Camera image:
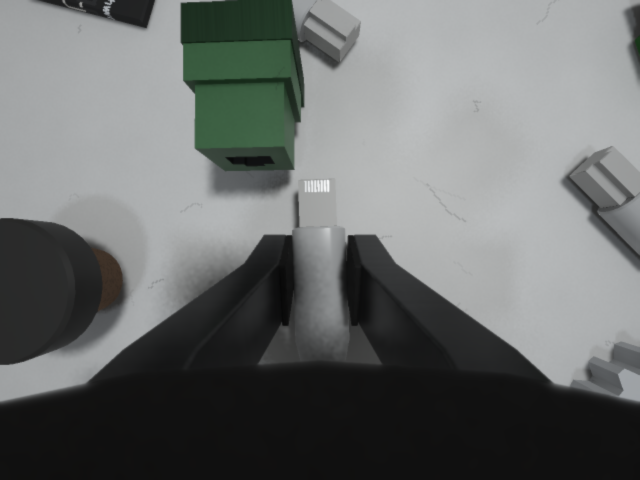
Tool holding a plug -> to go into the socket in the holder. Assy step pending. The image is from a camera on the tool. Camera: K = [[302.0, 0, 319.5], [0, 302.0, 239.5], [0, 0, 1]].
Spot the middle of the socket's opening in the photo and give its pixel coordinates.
(250, 160)

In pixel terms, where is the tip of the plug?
(316, 181)

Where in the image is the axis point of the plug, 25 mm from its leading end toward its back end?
(319, 259)

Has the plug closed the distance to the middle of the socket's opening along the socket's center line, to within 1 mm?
No

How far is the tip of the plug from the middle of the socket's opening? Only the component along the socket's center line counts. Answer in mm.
3.3 mm

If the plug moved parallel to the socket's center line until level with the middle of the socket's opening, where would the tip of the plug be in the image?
(316, 171)

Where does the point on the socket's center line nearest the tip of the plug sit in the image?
(250, 172)

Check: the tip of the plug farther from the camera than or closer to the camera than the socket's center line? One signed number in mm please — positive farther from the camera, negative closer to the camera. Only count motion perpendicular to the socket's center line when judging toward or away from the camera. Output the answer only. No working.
10.3

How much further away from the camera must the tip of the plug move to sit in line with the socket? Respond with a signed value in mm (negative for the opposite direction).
-10.3

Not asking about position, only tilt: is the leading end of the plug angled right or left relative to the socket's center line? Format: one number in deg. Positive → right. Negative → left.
-1
